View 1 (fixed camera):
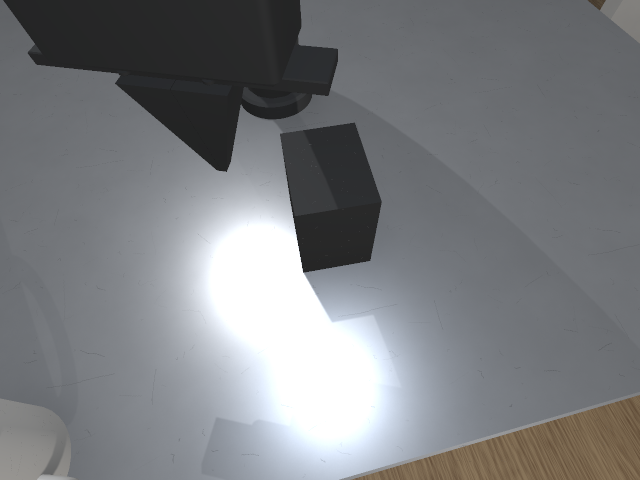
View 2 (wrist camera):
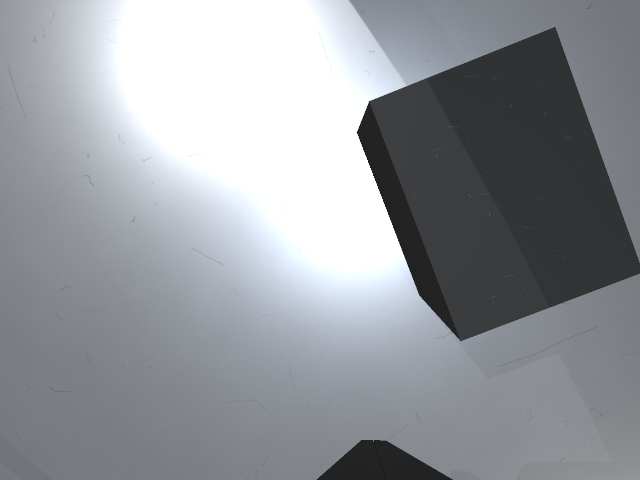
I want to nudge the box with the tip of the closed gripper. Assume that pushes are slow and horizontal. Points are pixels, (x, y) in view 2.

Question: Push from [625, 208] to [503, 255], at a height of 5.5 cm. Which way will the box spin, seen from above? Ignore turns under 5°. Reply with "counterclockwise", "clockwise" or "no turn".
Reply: clockwise
